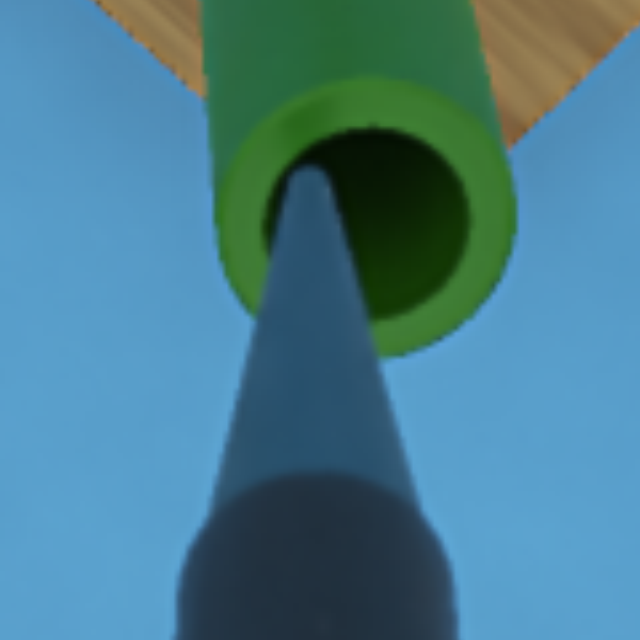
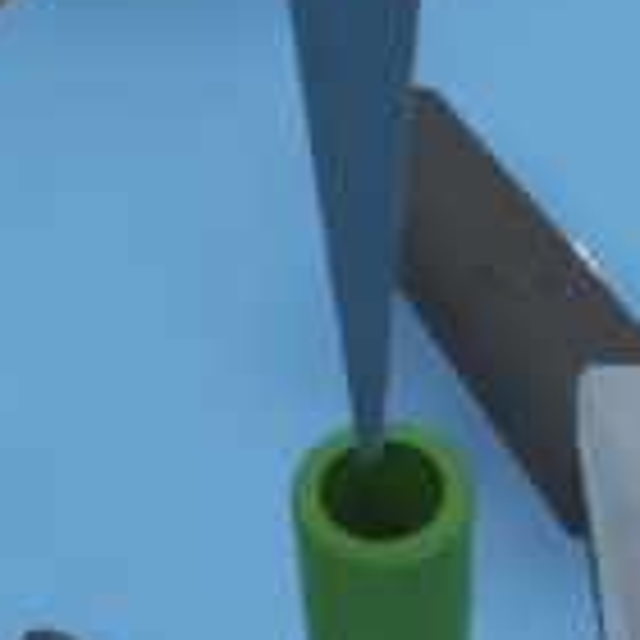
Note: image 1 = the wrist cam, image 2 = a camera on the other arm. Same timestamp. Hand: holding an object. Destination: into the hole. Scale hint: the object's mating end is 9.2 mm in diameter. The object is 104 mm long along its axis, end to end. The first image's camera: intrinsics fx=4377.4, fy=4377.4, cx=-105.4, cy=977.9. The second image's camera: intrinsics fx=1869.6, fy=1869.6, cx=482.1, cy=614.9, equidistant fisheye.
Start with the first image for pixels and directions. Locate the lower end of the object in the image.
(308, 186)
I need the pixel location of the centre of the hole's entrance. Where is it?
(366, 225)
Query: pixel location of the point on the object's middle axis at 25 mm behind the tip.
(311, 370)
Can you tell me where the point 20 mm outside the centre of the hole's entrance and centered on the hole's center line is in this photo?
(392, 398)
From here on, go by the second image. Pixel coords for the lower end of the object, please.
(370, 453)
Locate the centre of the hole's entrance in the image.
(382, 489)
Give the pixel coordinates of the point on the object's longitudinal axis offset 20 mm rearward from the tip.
(363, 264)
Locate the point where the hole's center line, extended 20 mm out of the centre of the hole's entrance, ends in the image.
(374, 315)
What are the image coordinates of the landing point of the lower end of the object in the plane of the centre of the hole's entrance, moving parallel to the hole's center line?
(370, 455)
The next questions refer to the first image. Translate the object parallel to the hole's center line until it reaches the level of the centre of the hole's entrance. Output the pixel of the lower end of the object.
(308, 184)
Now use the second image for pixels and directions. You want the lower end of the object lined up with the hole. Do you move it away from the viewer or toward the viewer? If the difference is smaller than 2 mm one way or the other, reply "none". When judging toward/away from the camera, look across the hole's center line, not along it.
toward
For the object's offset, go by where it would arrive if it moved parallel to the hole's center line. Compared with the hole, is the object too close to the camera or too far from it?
Too far
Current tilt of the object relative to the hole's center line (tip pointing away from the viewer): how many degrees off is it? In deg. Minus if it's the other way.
-4
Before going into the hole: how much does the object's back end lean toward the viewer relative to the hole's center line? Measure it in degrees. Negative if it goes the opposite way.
-4
